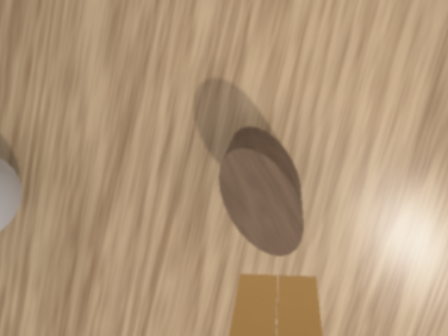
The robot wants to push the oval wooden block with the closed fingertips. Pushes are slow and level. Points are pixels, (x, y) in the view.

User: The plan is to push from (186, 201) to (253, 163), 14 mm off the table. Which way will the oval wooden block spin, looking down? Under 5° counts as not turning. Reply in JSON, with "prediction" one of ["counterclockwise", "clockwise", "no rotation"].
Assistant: {"prediction": "clockwise"}
